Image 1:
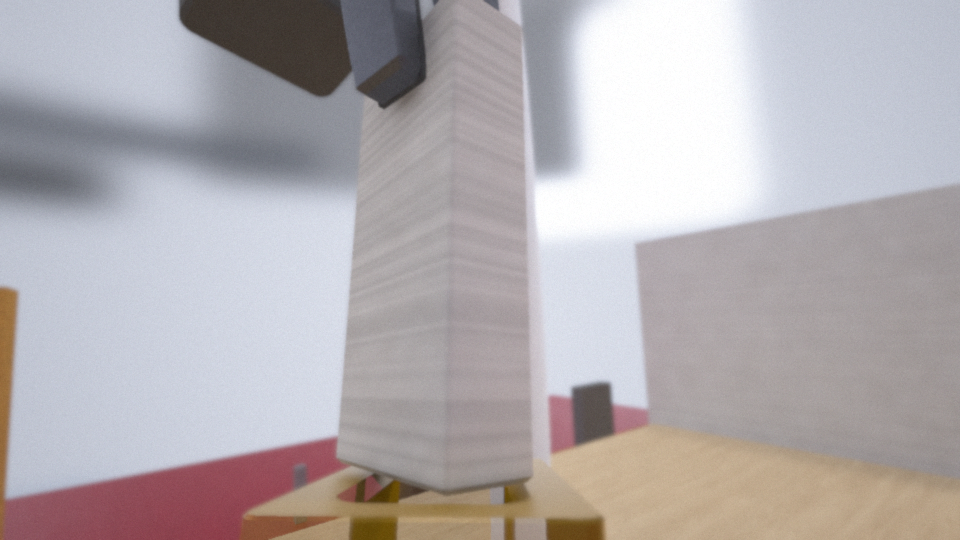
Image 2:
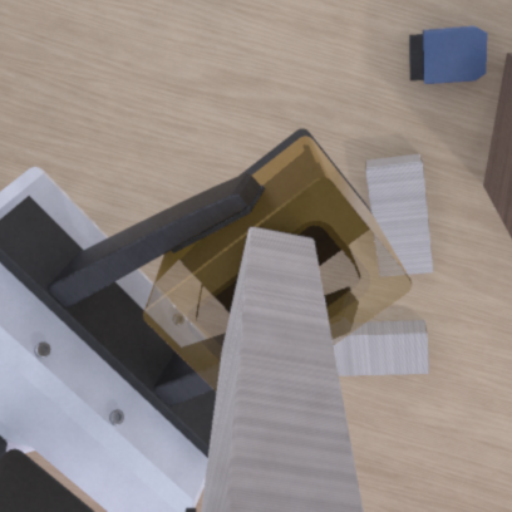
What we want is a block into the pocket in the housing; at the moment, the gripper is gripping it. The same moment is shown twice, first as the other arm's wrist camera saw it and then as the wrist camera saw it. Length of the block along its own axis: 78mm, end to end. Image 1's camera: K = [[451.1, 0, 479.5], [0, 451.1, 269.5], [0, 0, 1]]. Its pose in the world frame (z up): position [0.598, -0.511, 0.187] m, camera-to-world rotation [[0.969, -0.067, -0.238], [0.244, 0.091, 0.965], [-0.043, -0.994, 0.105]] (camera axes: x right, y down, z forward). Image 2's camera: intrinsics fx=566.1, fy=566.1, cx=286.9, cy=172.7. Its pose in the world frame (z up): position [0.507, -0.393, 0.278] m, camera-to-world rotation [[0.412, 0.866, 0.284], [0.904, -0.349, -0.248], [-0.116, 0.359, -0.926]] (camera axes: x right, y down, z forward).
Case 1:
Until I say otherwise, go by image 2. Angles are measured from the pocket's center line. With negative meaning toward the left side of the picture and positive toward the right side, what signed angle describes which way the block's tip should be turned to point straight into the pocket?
-1.8°

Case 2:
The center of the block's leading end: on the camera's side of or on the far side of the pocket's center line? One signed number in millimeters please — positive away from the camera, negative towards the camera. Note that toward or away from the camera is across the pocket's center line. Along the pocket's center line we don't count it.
-2

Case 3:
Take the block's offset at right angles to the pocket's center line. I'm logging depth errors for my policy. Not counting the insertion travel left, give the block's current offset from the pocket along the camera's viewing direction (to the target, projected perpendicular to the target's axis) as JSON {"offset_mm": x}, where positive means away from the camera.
{"offset_mm": -2}

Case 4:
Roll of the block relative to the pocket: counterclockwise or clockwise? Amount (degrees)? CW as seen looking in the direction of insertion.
39.3 deg counterclockwise

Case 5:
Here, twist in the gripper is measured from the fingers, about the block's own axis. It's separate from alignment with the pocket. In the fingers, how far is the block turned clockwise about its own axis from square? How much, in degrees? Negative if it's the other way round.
14.0

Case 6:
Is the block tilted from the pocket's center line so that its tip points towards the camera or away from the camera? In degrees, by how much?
1.1 deg towards

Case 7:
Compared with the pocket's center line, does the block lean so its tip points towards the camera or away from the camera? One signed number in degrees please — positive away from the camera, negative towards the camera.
-1.1

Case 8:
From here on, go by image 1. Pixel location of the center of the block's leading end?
(423, 471)

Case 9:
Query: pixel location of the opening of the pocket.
(445, 476)

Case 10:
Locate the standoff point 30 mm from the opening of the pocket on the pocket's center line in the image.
(449, 294)

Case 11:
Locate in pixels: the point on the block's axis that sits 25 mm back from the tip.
(428, 315)

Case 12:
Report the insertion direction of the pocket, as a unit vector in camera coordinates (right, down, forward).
[-0.01, 0.96, -0.29]

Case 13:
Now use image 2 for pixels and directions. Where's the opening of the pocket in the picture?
(278, 301)

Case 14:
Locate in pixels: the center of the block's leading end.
(266, 295)

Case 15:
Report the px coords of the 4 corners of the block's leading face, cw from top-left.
(252, 228), (309, 240), (279, 357), (225, 348)

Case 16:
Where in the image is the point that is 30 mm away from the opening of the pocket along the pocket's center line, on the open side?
(286, 378)

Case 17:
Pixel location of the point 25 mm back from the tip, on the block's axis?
(266, 359)

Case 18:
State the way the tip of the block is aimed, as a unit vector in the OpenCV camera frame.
[-0.03, -0.30, 0.95]

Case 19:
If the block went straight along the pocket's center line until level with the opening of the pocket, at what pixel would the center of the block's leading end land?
(266, 294)

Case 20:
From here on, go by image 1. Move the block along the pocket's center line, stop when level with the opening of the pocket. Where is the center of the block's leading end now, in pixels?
(423, 477)
